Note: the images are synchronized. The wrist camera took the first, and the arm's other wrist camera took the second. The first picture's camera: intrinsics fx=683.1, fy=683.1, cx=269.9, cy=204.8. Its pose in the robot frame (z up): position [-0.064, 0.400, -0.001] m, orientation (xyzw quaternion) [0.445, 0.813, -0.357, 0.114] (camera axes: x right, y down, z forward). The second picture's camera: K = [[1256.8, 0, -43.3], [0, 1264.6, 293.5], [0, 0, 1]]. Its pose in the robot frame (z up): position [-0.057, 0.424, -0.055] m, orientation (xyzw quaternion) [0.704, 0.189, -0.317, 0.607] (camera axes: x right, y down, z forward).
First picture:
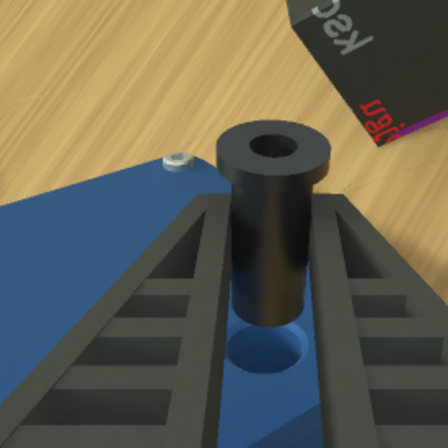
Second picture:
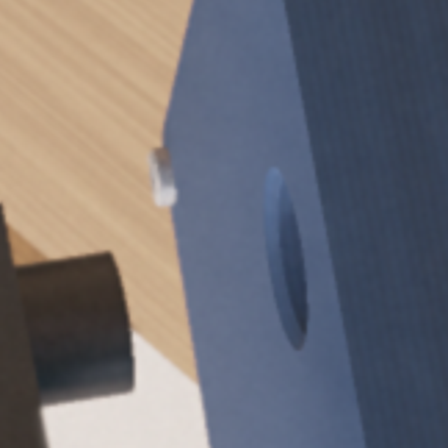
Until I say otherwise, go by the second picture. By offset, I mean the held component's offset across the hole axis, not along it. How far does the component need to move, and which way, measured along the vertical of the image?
2.5 mm toward the top

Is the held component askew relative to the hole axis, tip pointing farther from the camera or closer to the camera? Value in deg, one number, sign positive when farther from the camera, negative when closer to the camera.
+5

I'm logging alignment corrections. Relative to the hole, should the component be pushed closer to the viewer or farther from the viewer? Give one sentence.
It should be pushed farther from the viewer.

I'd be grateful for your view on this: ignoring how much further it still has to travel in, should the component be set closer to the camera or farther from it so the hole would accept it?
farther
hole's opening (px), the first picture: (264, 343)
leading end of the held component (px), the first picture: (268, 301)
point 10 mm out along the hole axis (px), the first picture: (264, 282)
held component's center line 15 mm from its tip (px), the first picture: (271, 197)
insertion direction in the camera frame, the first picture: [0.00, 0.88, 0.48]
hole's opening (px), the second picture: (284, 258)
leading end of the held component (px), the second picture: (119, 322)
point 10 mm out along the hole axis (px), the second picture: (130, 280)
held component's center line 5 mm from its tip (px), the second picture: (38, 334)
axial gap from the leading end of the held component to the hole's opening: 11.4 mm
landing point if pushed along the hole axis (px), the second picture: (306, 295)
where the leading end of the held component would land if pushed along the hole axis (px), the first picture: (268, 373)

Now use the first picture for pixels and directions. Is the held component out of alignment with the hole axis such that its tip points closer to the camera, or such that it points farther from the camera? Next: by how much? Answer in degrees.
5 degrees farther

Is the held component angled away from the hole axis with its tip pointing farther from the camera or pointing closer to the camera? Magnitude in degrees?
5 degrees farther
